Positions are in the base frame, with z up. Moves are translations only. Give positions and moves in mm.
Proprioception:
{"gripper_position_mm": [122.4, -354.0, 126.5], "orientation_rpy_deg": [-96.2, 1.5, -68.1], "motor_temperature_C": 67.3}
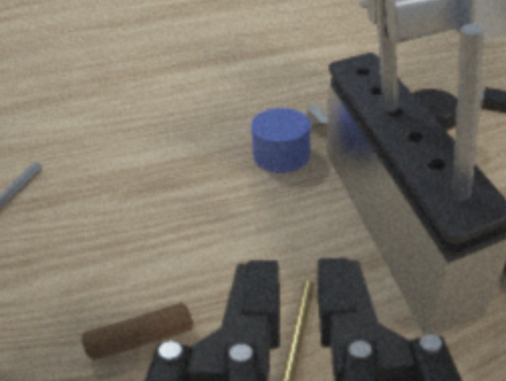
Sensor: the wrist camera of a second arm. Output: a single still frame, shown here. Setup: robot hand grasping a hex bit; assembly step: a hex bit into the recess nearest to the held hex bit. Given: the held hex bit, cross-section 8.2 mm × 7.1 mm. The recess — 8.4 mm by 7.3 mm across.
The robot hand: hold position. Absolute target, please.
[122.4, -354.0, 126.5]
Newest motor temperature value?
67.3 C
